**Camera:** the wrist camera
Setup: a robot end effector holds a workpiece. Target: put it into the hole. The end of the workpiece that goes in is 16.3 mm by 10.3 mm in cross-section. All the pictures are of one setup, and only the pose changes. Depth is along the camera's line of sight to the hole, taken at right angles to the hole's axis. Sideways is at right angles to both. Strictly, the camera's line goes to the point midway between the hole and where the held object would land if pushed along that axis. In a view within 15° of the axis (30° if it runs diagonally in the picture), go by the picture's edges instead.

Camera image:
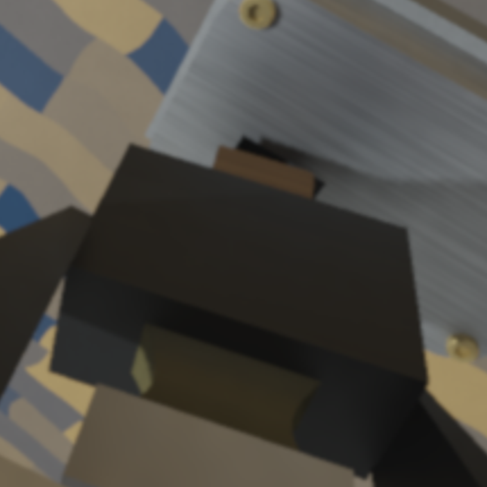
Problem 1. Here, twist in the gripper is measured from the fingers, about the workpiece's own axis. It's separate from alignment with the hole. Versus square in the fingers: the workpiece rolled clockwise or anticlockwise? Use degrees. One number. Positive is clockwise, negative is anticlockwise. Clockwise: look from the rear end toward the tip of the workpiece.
-12

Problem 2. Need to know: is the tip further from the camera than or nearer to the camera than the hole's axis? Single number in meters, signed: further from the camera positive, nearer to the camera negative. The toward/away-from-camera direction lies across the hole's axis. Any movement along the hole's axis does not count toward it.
-0.0024

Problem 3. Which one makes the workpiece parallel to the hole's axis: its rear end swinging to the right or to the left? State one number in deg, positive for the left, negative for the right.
+6

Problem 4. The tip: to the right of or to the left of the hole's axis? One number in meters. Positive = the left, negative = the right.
+0.0018

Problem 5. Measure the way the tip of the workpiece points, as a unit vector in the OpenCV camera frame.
[0.21, -0.46, 0.86]

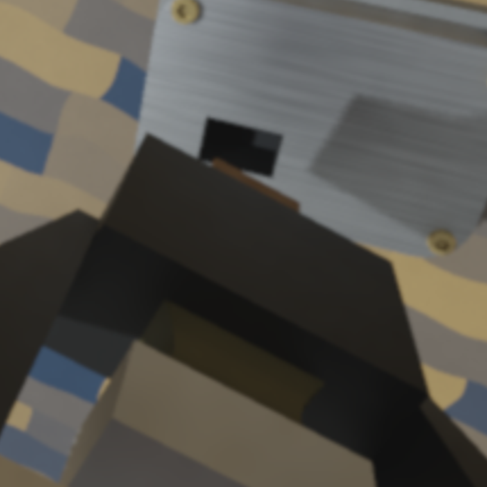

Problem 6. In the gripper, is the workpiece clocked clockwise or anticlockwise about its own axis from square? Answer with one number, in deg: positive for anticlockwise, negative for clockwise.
-1

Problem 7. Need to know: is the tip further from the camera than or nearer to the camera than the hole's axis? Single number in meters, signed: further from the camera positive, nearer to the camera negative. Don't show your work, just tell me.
-0.0028

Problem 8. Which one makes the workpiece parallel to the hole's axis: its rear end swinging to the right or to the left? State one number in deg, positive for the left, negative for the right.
+3

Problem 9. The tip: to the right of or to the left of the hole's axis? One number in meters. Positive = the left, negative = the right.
-0.0029

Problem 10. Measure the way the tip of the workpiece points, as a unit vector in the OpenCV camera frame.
[0.14, -0.33, 0.93]

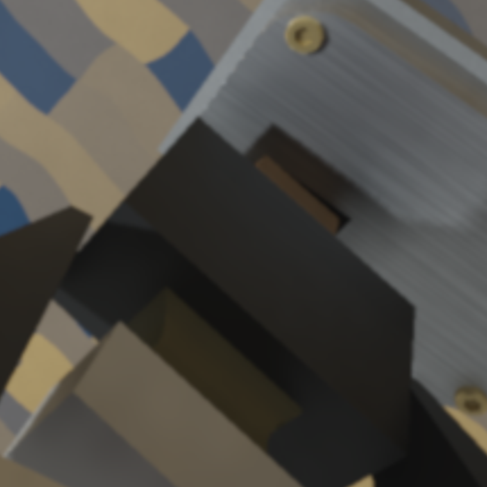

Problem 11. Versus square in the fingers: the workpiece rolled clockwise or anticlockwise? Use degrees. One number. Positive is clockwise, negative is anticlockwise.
+10

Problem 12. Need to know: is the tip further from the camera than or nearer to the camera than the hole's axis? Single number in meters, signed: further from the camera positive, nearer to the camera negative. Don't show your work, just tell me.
-0.0008

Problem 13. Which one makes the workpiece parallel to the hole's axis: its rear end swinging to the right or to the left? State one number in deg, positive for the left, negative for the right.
-2

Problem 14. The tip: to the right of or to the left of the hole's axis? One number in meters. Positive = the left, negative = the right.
+0.0019

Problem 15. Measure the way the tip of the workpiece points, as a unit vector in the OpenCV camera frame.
[0.35, -0.33, 0.88]

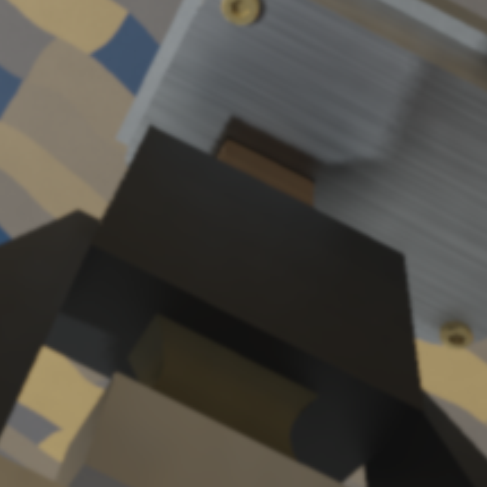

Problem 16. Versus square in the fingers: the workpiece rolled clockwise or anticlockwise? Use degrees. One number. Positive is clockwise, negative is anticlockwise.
0

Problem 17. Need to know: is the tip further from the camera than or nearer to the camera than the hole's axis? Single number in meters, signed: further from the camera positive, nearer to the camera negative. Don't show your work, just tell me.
0.0000

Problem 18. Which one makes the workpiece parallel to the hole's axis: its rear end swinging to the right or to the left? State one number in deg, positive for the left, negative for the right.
0

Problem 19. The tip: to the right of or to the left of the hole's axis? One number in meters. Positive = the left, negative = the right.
0.0000

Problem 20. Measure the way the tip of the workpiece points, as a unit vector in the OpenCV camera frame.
[0.21, -0.46, 0.86]

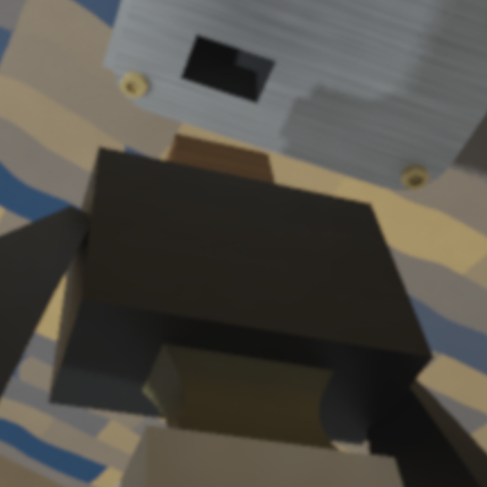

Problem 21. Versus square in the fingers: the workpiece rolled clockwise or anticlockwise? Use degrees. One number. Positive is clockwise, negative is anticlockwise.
-8

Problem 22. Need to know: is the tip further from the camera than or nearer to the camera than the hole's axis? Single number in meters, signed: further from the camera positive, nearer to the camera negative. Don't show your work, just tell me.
+0.0045

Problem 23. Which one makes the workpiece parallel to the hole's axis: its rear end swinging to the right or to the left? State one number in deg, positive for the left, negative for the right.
+8

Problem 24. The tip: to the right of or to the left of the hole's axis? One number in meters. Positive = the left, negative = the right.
+0.0010

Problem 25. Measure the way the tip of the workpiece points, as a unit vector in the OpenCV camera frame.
[-0.03, -0.54, 0.84]

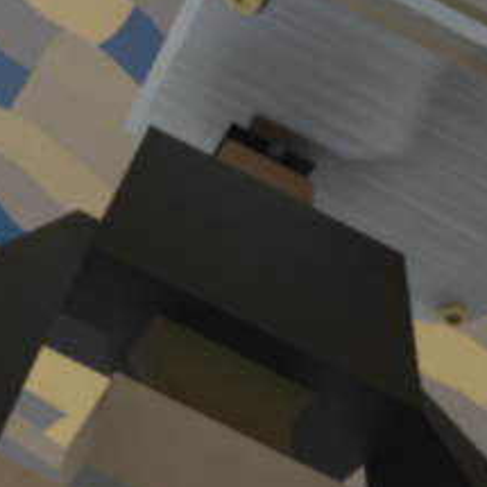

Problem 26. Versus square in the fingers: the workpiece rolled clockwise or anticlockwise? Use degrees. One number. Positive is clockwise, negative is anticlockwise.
0

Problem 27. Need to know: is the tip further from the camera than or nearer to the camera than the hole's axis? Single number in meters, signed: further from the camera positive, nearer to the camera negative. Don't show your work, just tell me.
0.0000

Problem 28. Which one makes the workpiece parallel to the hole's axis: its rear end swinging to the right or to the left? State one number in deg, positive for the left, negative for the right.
0

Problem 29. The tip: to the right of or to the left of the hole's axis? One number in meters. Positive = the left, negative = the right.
+0.0001

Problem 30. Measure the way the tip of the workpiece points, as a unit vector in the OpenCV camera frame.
[0.21, -0.46, 0.86]

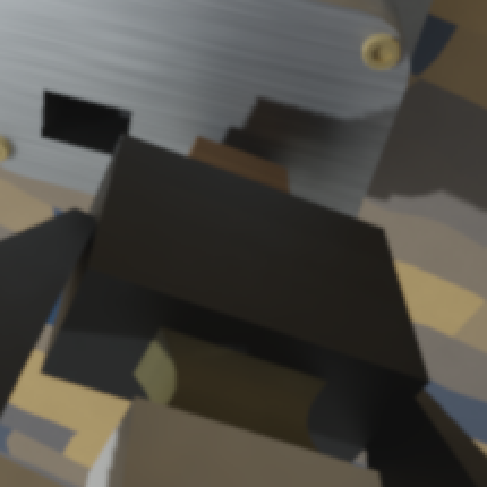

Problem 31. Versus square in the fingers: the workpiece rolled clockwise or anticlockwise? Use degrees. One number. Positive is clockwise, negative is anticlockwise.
-3

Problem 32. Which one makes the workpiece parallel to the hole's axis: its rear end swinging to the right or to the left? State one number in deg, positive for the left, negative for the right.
+8

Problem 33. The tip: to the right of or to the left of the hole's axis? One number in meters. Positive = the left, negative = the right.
-0.0266

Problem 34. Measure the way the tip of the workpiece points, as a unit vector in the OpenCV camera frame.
[0.07, -0.50, 0.86]
